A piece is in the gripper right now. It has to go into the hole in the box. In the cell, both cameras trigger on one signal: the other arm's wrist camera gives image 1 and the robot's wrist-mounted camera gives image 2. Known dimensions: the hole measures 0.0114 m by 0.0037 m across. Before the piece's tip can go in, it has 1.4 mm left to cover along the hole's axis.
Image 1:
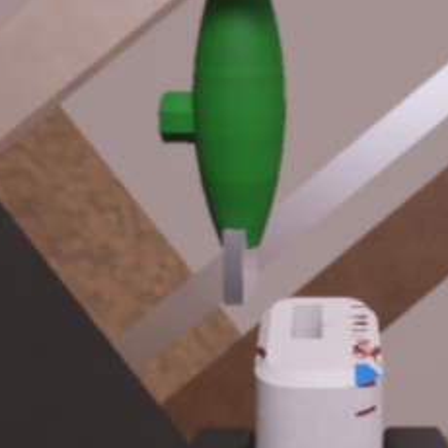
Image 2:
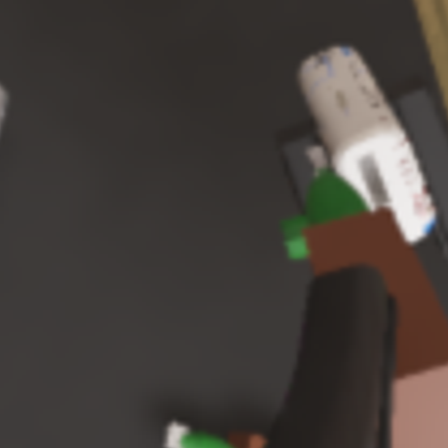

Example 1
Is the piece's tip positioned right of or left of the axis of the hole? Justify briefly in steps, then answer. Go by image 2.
Tip at (320, 171), hole at (373, 180)
Gap along the axis ≈ 1.4 mm
Pushed straight in, it lands at (319, 168)
Its miss has a component of 45.0 px left
Scale that way ≈ 5.33 px/mm
Offset = 45.0 / 5.33 = 8.4 mm
=> Left

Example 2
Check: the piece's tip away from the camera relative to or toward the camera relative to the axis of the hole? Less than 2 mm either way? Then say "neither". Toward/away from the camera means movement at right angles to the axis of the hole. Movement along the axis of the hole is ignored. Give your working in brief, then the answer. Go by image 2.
Image 2: tip at (320, 171), hole at (373, 180)
Image 1: tip at (241, 291), hole at (307, 320)
Let g be the gap along the axis, d the offset away from image 2's camera, and s the offset to the right in image 2
s ≈ -8.4 mm
In image 2 it looks -5.8 mm out along the axis: 0.45 g + 0.89 d + 0.04 s = -5.8
In image 1 it looks 3.7 mm out along the axis: 0.93 g - 0.36 d = 3.7
Solving: g = 1.3 mm, d = -6.8 mm
=> Toward
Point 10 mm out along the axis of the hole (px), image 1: (307, 242)
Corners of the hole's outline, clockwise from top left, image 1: (293, 304), (322, 304), (322, 338), (291, 338)
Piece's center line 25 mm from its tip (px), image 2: (343, 231)
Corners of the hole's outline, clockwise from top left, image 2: (354, 158), (372, 151), (392, 201), (374, 209)
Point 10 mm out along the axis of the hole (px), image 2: (384, 202)
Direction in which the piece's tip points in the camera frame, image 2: [-0.22, -0.48, 0.85]
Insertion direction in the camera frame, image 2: [-0.22, -0.48, 0.85]
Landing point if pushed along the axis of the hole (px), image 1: (241, 301)
